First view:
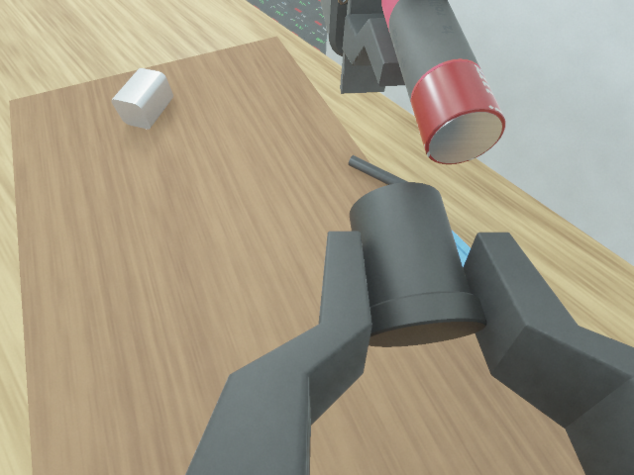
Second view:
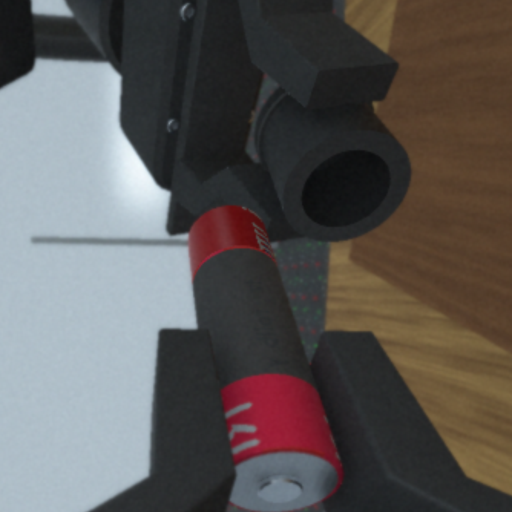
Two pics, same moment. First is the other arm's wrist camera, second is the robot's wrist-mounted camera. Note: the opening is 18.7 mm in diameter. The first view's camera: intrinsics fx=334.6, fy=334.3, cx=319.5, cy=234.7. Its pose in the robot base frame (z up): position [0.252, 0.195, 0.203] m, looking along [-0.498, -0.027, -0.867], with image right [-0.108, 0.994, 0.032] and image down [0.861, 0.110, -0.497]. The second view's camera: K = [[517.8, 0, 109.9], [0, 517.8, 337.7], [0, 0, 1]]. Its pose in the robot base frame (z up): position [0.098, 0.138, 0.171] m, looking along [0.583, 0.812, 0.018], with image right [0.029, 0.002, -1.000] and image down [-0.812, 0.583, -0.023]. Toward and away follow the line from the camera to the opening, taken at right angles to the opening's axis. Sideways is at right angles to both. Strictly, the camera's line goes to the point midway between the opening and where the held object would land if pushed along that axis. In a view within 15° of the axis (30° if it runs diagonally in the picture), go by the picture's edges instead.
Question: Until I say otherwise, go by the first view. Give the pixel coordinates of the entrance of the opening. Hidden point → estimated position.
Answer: (394, 209)
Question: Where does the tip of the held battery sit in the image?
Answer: (464, 140)
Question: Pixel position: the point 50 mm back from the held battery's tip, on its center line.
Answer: (419, 21)
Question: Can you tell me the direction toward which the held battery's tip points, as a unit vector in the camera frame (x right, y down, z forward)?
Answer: [0.07, 0.87, -0.48]
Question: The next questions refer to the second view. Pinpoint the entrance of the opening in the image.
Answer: (345, 190)
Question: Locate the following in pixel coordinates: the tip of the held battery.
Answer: (226, 239)
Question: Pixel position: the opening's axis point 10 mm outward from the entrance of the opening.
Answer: (357, 213)
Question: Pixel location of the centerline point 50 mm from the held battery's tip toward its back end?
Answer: (261, 404)
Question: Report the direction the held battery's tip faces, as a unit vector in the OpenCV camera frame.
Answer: [0.04, -0.69, 0.72]
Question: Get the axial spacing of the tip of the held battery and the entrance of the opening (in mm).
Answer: 3.2 mm
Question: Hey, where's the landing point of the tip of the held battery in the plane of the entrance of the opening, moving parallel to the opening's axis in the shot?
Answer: (224, 232)
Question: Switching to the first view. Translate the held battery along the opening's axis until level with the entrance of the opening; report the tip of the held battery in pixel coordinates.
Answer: (468, 150)
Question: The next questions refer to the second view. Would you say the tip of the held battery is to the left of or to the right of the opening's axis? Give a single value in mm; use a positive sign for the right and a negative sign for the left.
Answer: -27.5
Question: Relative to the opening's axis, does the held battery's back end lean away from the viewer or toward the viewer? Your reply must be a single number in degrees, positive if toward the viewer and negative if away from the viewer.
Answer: -1
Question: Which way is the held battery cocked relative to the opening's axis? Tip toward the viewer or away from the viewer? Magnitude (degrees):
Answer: Toward, 1°
